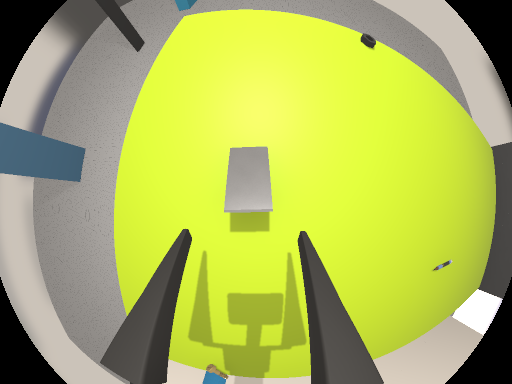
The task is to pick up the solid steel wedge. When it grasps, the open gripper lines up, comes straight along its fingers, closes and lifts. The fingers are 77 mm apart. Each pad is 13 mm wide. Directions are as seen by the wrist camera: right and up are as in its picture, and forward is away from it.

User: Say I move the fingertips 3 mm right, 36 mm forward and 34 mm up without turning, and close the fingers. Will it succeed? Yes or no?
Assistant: Yes

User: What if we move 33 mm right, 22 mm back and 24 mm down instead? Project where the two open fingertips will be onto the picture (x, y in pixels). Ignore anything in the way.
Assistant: (232, 281) and (351, 273)

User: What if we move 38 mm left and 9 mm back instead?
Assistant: (141, 231) and (242, 240)

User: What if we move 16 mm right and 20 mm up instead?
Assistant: (209, 206) and (321, 206)

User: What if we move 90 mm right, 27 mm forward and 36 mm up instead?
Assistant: (306, 185) and (375, 186)

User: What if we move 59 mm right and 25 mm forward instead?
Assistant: (270, 228) and (352, 224)

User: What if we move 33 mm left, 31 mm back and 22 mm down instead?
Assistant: (134, 270) and (250, 288)

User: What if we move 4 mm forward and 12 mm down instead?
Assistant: (193, 246) and (296, 249)
